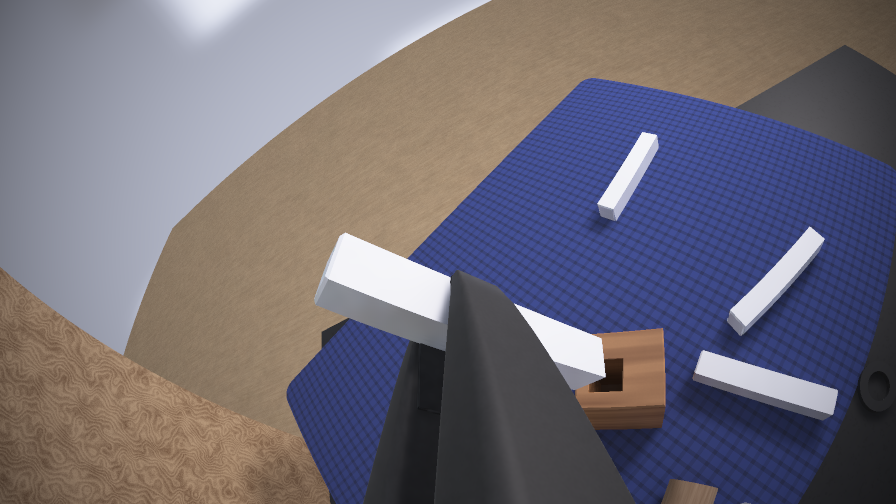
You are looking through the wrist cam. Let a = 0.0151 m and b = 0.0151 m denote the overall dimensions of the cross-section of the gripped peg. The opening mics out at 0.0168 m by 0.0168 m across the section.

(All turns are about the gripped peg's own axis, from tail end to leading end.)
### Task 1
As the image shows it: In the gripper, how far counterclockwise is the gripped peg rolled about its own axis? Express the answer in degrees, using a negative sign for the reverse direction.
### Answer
-15

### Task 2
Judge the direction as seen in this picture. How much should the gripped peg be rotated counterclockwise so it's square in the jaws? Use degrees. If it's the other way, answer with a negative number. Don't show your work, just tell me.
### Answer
15

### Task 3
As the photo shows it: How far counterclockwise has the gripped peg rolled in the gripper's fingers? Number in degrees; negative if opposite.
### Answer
-15

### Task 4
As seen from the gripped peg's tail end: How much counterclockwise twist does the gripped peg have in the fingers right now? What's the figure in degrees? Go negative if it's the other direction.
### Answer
-15
